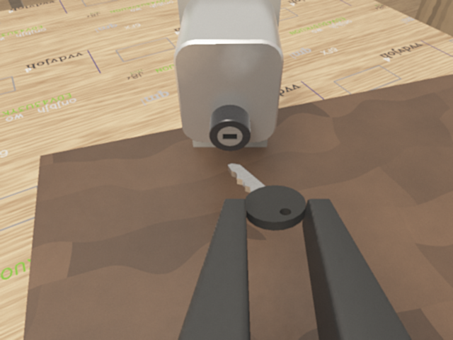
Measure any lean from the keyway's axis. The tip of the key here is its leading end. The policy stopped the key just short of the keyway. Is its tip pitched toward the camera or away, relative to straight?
Its tip is pitched away from the camera.
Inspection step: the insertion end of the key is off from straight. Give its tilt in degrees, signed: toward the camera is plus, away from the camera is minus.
-18°
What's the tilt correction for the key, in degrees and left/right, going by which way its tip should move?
28° right
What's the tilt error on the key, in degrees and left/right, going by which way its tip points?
28° left
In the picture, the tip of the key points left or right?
left
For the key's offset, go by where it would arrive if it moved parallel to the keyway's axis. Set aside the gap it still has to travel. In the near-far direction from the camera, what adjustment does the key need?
Move it farther from the camera.
